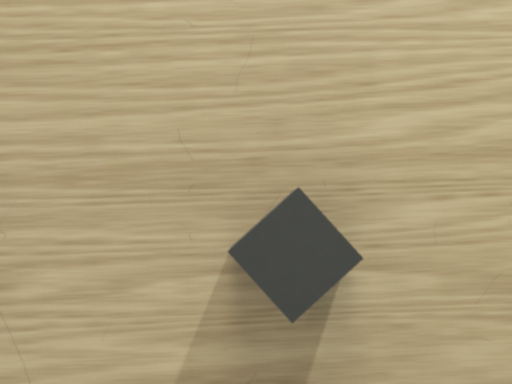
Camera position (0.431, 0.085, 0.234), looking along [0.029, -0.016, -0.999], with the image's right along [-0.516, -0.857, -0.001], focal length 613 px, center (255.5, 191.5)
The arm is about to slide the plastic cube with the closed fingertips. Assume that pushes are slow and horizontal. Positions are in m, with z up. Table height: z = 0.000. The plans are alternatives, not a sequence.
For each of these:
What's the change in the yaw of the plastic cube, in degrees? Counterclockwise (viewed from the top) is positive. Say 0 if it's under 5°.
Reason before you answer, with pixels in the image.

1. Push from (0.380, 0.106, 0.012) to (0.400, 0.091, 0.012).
Center of mass: (292, 251)
Path: (278, 364) to (285, 294)
Looking along the push, its line passes 0.001 m left of the center of mass.
That leaves almost no lever to turn it.
Answer: 0

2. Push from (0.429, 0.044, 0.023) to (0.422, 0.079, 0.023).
Center of mass: (292, 251)
Path: (361, 158) to (285, 226)
Looking along the push, its line passes 0.009 m right of the center of mass.
Pushing on the right turns it counterclockwise.
Answer: 36

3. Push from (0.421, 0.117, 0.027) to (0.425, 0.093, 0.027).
Center of mass: (292, 251)
Path: (190, 289) to (244, 240)
Looking along the push, its line passes 0.015 m left of the center of mass.
Pushing on the left turns it clockwise.
Answer: -28
